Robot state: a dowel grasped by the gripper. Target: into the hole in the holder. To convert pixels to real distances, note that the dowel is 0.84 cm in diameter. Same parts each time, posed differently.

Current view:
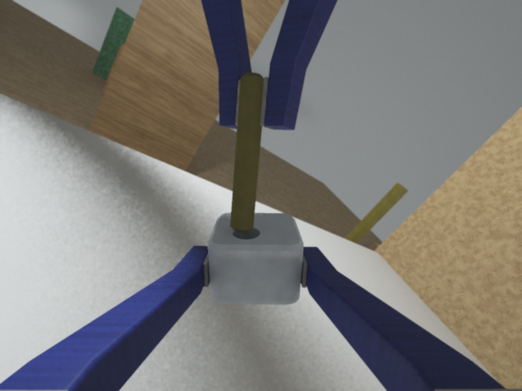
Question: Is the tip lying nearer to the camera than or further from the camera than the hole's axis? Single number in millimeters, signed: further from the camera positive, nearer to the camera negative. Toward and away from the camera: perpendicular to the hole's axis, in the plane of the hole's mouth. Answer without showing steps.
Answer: -0.3

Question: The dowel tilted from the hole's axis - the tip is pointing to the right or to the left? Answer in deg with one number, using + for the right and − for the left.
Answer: -5
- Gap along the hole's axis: 1.1 mm

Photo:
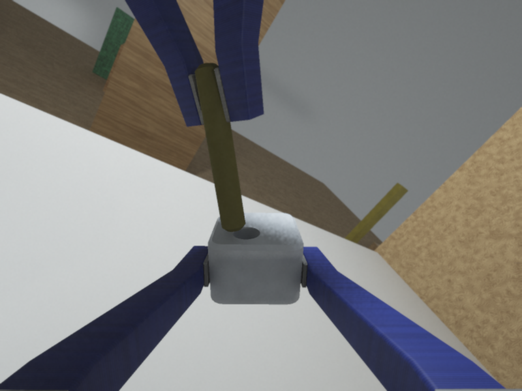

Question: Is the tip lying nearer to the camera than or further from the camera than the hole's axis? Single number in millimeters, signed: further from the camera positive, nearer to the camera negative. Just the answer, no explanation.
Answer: -2.3

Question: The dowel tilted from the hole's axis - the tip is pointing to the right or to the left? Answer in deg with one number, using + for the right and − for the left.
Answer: 8
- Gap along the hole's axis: 2.7 mm

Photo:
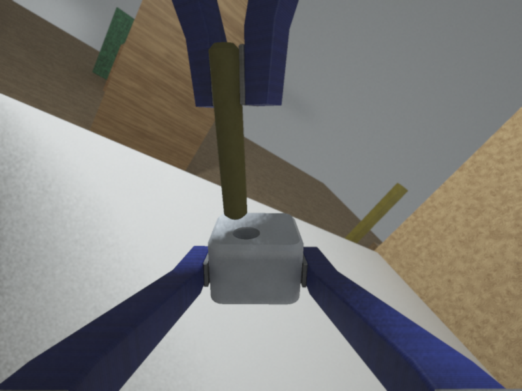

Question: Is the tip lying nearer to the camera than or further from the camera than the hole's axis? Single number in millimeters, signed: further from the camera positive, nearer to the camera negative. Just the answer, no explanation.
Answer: 1.0

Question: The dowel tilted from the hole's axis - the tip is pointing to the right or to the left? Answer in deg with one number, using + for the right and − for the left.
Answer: 3
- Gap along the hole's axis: 6.3 mm

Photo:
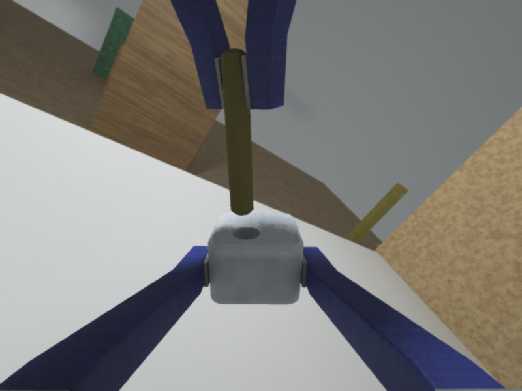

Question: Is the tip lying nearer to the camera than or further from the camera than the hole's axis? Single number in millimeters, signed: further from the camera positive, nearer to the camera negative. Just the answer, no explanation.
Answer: 3.1

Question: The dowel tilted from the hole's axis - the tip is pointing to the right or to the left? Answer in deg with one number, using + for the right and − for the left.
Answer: 2
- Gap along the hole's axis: 6.6 mm

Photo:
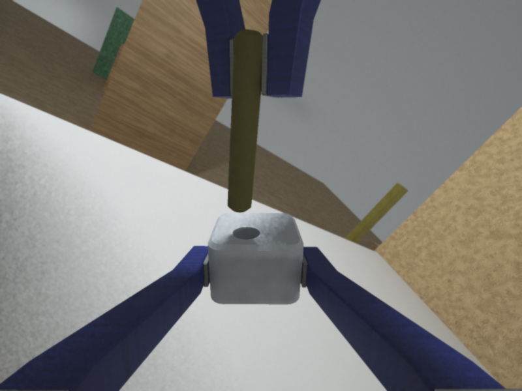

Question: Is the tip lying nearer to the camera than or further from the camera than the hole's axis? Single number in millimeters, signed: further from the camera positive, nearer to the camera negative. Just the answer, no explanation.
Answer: -0.2

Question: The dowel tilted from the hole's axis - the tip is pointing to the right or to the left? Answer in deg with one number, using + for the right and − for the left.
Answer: -4
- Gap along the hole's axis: 9.4 mm

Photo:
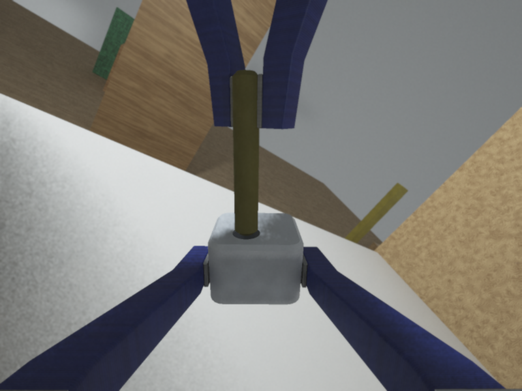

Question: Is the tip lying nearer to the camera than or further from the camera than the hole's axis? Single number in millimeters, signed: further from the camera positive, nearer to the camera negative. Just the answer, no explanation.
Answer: 0.0

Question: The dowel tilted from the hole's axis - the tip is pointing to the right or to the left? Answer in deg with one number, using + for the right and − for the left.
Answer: 0
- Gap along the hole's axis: 0.1 mm

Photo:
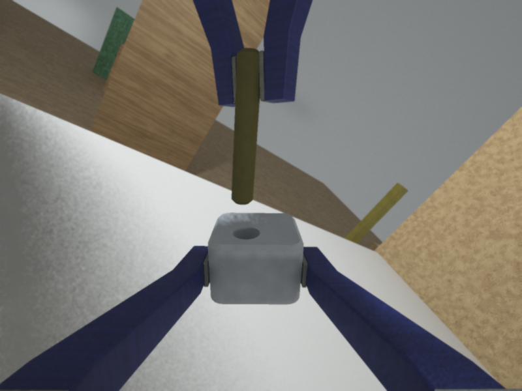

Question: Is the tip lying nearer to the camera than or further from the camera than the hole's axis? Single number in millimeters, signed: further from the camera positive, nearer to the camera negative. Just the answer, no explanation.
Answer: 9.5

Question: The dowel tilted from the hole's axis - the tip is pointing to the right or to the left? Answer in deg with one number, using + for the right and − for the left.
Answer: -3
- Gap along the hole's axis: 8.3 mm

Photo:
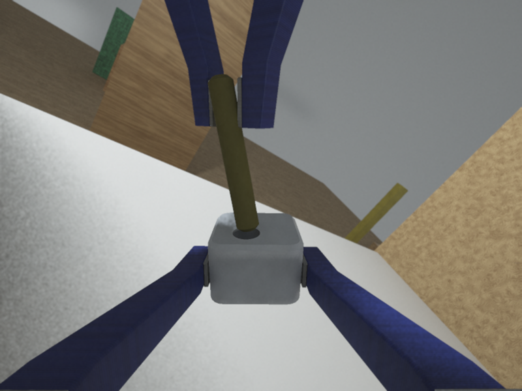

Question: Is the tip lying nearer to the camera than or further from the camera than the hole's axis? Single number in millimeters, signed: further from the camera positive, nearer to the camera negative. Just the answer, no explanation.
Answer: 1.5

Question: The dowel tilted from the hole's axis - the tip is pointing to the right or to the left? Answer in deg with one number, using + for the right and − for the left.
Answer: 10
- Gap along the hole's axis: 0.7 mm
